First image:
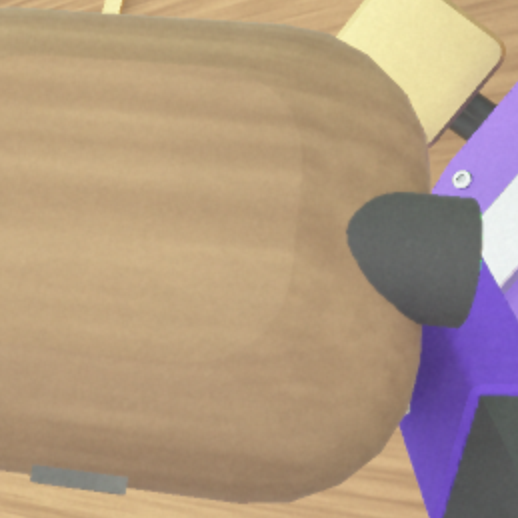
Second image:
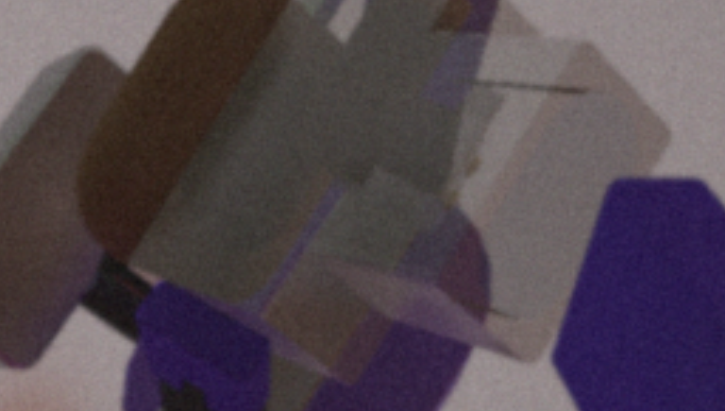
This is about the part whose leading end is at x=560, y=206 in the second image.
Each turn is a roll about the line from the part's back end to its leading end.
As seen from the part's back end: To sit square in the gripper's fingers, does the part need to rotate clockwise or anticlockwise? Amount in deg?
7° anticlockwise
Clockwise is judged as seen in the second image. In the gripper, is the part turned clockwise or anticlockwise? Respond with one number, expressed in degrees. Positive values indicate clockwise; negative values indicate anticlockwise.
-7
